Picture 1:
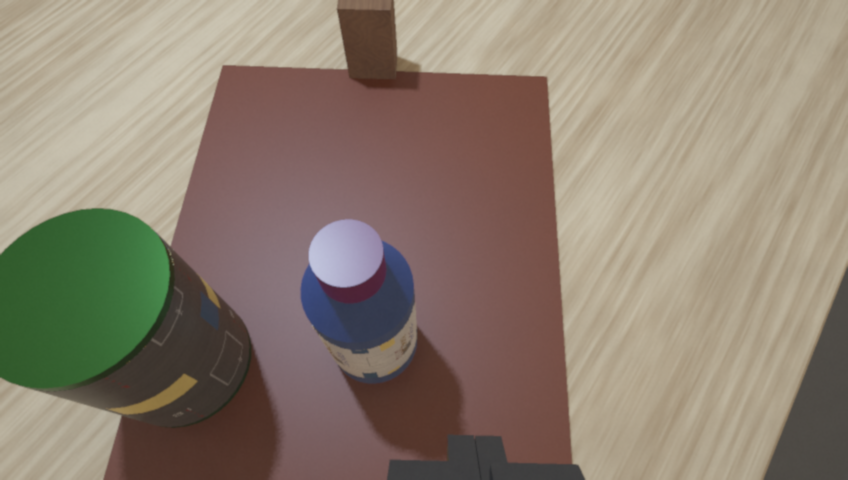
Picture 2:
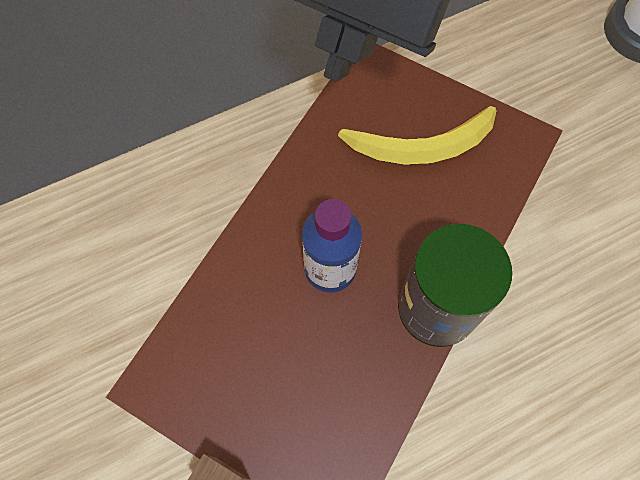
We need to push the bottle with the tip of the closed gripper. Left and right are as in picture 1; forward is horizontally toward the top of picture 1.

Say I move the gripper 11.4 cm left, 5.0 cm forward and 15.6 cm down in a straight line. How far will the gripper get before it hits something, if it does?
About 17.7 cm
